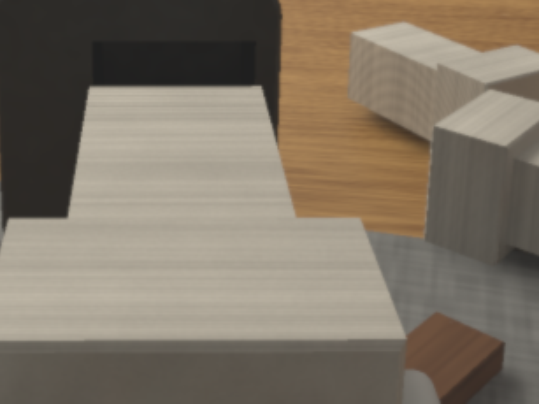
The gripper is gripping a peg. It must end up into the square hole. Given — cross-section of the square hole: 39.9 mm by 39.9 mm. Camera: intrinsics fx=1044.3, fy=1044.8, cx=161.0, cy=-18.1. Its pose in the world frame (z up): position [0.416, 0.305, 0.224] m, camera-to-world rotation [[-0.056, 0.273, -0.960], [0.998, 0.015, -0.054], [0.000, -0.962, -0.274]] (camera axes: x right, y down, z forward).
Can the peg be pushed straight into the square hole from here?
Yes. It's lined up and straight, so push it straight in.
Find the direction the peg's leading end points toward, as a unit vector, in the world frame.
[-1.00, -0.06, 0.00]
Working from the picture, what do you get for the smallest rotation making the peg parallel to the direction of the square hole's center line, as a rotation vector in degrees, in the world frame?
[0, 0, 0]
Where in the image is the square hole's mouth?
(173, 117)
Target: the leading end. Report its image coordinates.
(175, 163)
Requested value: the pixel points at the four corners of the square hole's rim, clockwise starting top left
(91, 41), (255, 41), (252, 190), (94, 190)
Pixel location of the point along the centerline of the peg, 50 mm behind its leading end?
(180, 286)
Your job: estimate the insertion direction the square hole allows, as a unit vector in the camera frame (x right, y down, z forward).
[0.00, -0.27, 0.96]
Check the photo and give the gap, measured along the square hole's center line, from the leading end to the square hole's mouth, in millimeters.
26.5 mm
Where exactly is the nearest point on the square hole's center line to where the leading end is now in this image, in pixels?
(175, 164)
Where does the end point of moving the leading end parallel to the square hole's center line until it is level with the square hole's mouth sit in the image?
(173, 116)
